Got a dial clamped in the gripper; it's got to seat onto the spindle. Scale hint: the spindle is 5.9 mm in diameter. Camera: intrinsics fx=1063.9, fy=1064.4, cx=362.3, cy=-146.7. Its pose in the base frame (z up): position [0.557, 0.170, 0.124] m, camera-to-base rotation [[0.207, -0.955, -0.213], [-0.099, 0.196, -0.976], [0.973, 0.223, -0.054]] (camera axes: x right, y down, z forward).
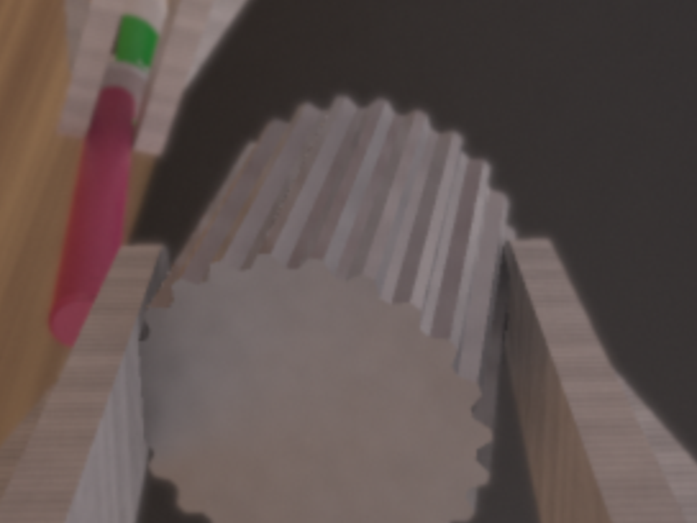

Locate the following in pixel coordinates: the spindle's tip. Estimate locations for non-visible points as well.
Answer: (80, 324)

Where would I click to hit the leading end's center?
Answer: (367, 231)

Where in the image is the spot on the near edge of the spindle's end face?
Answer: (78, 301)

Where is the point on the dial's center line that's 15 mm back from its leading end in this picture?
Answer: (327, 347)

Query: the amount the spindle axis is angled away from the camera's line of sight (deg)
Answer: 38°

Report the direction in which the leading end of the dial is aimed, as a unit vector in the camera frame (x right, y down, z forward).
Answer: [0.21, -0.25, 0.95]

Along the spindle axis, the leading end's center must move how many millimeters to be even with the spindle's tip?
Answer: 4.7 mm

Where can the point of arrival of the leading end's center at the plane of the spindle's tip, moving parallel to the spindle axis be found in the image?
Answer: (359, 201)

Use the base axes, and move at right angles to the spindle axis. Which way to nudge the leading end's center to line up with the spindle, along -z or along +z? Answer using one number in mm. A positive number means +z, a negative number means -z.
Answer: -22.4

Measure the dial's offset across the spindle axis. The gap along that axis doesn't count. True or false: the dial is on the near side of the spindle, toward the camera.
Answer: True

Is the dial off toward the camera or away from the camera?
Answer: toward the camera

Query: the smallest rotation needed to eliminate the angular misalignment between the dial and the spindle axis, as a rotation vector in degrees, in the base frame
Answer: [20, 1, -5]

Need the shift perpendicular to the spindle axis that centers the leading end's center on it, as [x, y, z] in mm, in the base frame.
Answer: [-15.4, 5.9, -22.4]

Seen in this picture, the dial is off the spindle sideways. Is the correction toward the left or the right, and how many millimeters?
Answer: Toward the left, 25.9 mm
